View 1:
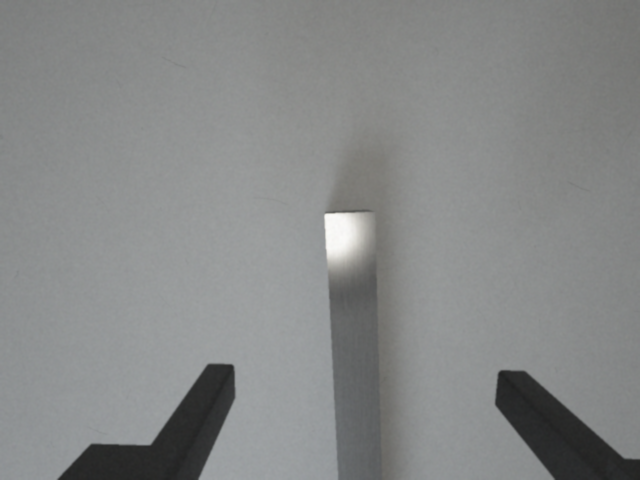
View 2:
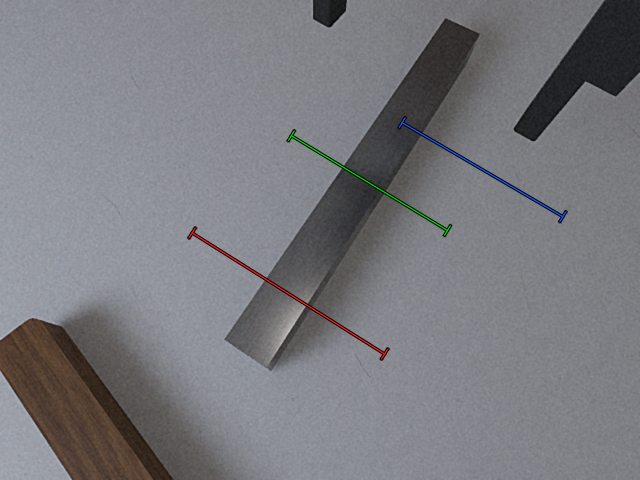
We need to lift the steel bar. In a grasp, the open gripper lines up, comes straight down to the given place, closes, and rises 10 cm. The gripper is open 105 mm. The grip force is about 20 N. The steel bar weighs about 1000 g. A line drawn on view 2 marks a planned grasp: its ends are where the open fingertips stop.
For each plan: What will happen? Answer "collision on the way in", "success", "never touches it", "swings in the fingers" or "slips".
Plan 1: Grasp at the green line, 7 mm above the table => success
